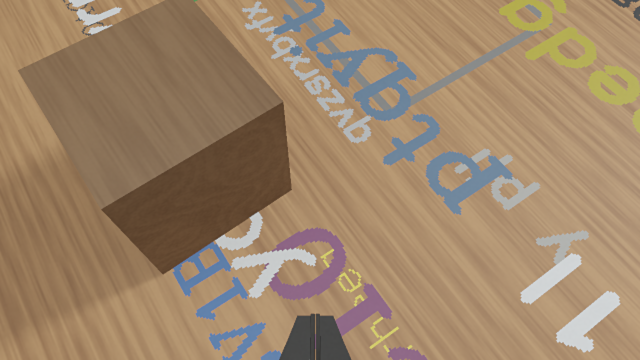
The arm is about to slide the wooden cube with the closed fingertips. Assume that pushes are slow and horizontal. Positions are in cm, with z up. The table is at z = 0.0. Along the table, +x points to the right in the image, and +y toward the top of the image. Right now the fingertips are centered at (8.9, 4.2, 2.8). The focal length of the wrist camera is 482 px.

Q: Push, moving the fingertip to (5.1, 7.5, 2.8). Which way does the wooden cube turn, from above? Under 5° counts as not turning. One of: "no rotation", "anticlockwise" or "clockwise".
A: clockwise

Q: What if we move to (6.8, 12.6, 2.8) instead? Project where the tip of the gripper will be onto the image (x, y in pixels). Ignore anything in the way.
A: (246, 44)

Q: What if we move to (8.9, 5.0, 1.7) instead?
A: (318, 308)

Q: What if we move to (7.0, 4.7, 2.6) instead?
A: (232, 311)

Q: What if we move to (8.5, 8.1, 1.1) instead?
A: (302, 205)
